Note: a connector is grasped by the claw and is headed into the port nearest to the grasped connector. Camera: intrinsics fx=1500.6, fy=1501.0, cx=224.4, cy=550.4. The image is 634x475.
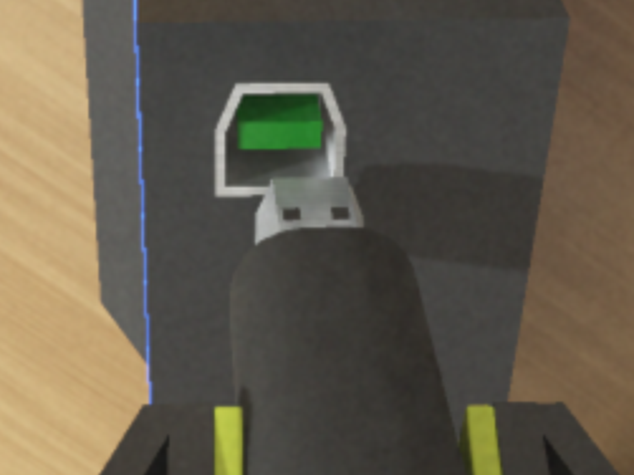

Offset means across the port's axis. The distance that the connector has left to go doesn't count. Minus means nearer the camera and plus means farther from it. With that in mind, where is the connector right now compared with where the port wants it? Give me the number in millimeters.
+4.7 mm
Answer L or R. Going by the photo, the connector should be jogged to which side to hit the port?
L
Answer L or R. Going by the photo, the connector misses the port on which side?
R
